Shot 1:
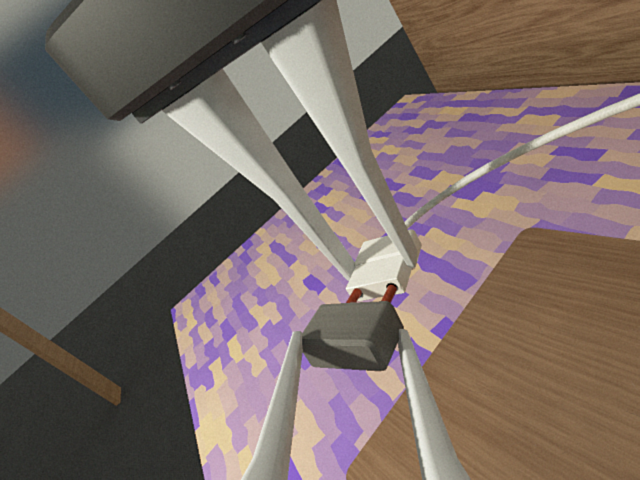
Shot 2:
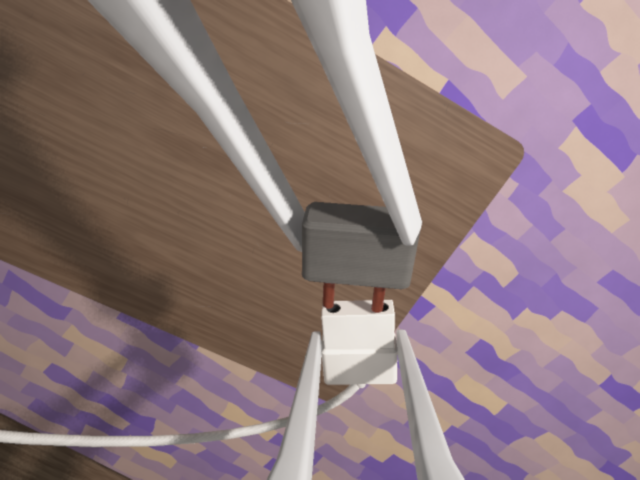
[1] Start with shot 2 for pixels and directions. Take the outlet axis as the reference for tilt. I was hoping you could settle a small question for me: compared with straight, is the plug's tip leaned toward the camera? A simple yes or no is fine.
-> No
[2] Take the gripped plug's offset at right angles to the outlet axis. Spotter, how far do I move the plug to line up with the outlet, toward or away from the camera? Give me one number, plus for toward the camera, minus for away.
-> -2.3 mm
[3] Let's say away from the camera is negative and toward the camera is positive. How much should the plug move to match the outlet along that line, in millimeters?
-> -2.3 mm
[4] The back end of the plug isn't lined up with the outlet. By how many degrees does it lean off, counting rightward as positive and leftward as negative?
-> +6.1°
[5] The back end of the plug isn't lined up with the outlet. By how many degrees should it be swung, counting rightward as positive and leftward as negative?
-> -6.1°
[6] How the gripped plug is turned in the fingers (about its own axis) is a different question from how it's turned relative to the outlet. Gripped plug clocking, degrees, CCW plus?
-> +25.6°
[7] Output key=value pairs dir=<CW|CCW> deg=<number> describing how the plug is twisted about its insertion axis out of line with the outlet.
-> dir=CW deg=2.9
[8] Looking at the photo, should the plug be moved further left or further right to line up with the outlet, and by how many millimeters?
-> Further right, 2.0 mm
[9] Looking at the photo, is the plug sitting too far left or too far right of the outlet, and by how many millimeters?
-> Too far left, 2.0 mm
